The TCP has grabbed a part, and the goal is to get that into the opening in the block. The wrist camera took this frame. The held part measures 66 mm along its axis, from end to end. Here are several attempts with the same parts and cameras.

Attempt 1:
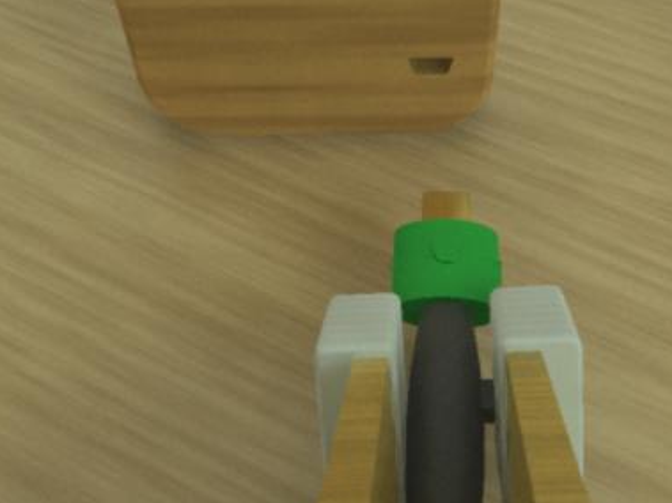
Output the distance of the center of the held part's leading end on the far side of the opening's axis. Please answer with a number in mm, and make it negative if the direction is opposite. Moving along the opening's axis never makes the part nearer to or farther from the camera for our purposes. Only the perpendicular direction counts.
1.5
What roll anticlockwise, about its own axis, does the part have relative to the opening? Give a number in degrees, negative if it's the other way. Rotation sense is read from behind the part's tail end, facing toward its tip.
-1
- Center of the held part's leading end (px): (446, 198)

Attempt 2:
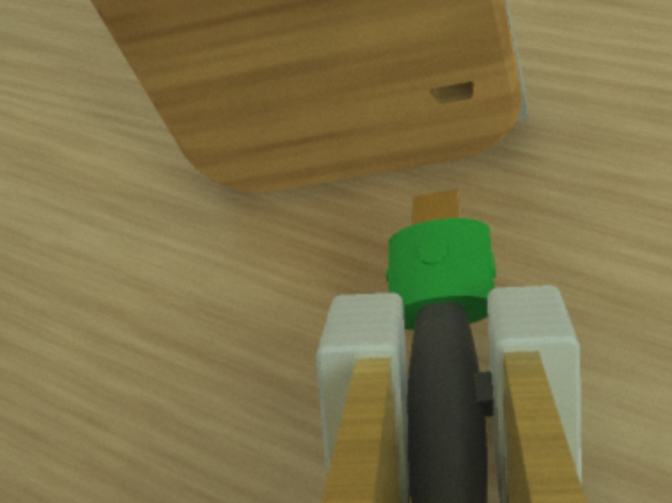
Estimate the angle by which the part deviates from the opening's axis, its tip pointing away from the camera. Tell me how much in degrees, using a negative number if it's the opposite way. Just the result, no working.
0
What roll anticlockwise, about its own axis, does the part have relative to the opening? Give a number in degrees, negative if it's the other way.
1
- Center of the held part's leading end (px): (437, 199)

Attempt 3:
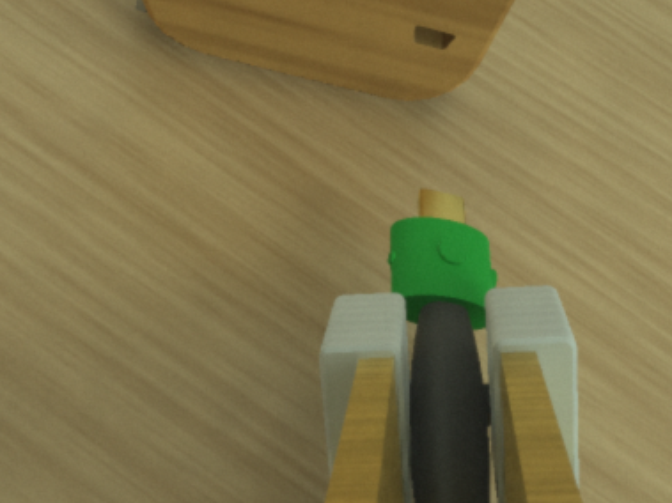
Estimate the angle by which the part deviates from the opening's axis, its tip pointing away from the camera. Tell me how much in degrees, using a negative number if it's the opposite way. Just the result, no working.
0
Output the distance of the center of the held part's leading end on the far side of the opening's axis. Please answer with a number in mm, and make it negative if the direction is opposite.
0.0
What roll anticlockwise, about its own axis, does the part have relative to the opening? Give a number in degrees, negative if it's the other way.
0
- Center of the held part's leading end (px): (438, 199)
